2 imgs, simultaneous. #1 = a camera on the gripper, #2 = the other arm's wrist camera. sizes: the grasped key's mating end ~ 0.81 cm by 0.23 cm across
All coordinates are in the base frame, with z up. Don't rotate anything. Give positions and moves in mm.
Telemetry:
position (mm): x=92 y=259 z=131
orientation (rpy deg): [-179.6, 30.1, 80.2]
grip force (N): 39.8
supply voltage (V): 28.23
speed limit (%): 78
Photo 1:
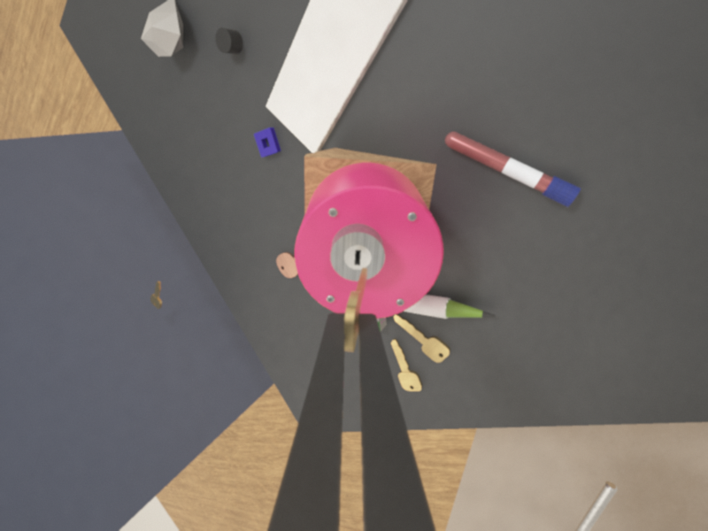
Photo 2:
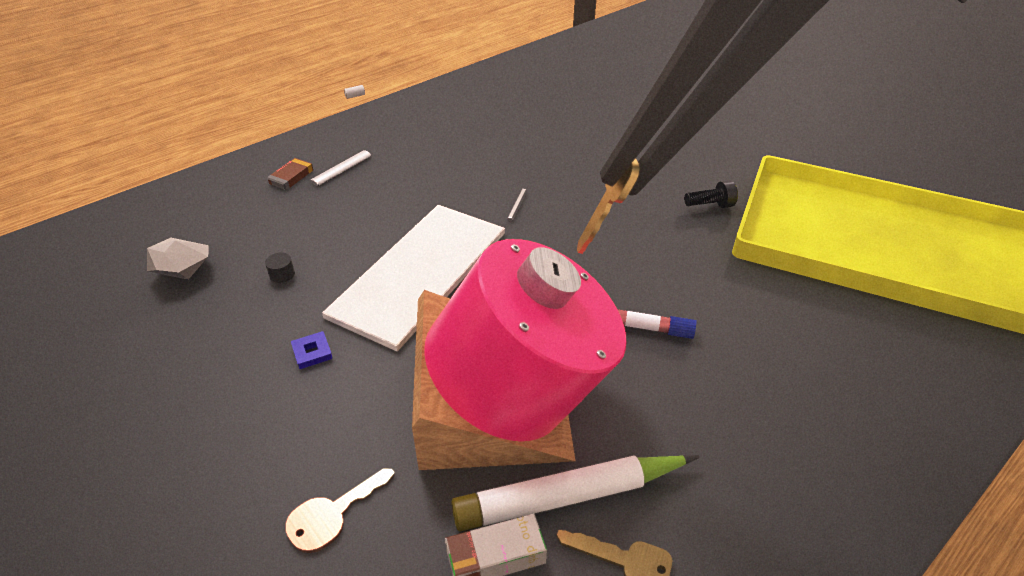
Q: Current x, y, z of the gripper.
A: x=92 y=259 z=131
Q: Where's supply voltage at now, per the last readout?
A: 28.23 V
